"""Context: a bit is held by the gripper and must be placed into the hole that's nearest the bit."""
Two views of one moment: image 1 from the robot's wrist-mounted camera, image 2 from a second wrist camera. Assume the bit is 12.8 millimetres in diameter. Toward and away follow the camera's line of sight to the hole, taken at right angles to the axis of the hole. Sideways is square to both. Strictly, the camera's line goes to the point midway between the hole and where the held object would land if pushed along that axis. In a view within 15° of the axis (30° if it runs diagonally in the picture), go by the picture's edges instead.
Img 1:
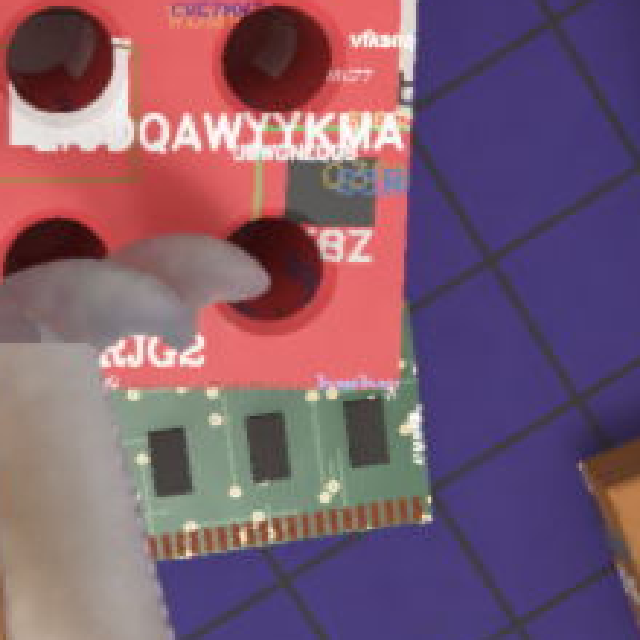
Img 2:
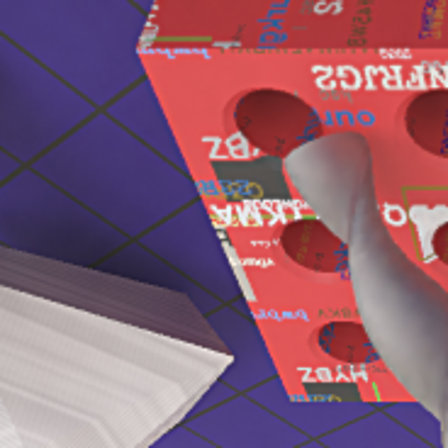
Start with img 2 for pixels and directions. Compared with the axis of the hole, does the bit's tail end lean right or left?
Right
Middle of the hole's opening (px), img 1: (272, 272)
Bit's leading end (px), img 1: (216, 275)
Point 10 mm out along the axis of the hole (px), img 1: (293, 296)
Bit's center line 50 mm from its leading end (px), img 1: (67, 328)
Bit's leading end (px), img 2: (324, 150)
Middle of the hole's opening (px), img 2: (277, 131)
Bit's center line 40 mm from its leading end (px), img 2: (431, 356)
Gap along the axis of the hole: 4 mm
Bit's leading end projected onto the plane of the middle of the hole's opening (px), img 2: (328, 134)
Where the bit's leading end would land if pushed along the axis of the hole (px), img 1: (209, 267)
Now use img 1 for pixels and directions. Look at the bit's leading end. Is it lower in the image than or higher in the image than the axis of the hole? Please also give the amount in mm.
Higher, 1 mm
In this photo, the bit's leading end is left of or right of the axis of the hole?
Left
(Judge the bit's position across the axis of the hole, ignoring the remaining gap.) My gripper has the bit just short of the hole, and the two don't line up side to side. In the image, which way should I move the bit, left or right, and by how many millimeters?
Right, 8 mm
